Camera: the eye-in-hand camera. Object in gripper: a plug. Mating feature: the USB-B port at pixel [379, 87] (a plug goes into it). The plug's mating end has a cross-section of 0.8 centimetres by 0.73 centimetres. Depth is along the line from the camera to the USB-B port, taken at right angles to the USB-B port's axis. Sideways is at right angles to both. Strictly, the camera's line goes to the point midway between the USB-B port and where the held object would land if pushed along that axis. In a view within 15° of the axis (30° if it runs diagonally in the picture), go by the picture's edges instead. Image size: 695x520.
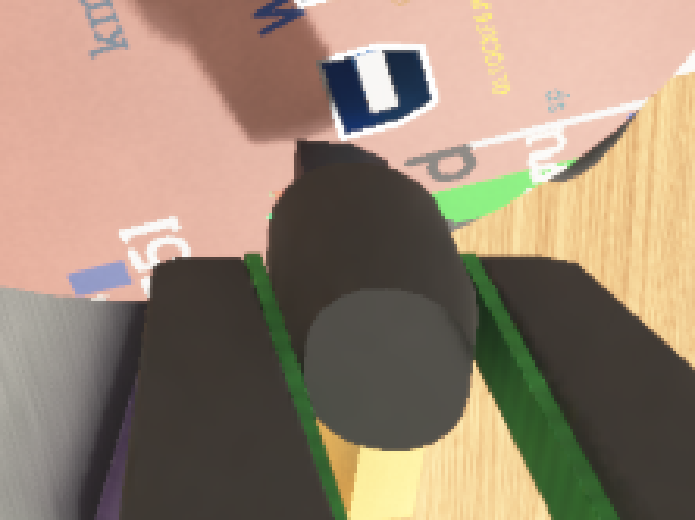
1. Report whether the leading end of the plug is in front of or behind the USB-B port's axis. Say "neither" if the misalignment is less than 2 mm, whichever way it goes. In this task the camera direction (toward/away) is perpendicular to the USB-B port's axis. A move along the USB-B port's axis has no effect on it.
behind

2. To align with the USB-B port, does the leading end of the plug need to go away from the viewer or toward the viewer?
toward

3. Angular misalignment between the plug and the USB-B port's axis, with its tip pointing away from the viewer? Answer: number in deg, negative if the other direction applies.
+20.8

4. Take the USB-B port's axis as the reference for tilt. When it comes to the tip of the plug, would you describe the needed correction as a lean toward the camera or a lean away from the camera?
Toward
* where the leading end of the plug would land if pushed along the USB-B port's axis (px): (325, 148)
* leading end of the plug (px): (338, 185)

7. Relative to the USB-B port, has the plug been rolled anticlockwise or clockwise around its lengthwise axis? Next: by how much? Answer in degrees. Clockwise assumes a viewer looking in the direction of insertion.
19.5° clockwise

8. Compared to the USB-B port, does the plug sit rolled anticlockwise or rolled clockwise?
clockwise
